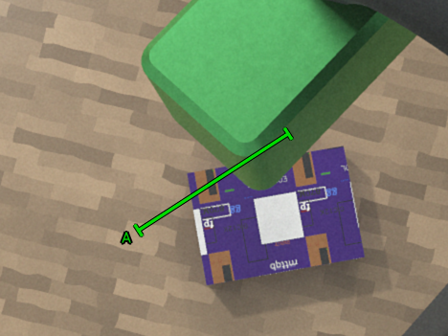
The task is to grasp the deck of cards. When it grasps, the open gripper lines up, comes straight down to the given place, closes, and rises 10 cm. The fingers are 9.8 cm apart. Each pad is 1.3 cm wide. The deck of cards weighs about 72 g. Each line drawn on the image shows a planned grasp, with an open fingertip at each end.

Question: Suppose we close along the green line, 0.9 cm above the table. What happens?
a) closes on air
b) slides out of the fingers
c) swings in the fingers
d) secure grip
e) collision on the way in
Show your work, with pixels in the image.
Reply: Open fingertips: [138, 230] and [288, 133]
Way in: clear.
The fingers overlap it by 0.9 cm from their tips.
They meet a corner or a slope.
That's too steep for friction to hold.
Answer: b
